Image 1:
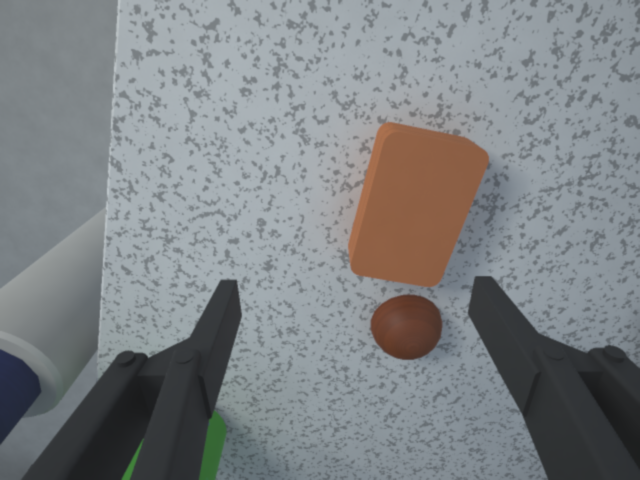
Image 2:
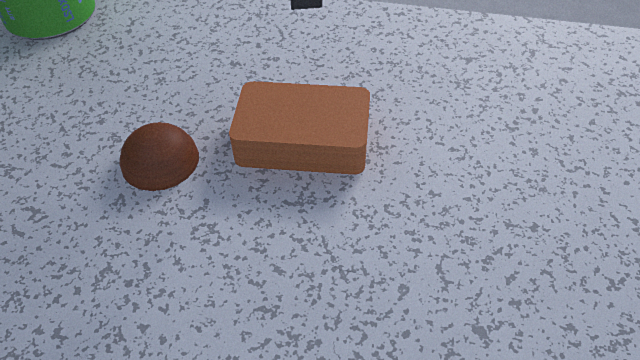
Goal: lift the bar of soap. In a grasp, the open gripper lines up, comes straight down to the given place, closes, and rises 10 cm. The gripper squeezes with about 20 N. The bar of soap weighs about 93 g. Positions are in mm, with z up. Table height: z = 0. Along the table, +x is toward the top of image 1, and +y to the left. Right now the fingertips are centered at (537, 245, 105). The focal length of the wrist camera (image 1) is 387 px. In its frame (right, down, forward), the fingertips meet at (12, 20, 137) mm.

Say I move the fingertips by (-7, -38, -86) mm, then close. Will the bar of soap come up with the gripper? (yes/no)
yes

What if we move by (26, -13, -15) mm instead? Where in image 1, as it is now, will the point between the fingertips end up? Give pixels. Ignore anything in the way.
(390, 211)

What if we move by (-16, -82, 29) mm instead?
(629, 398)
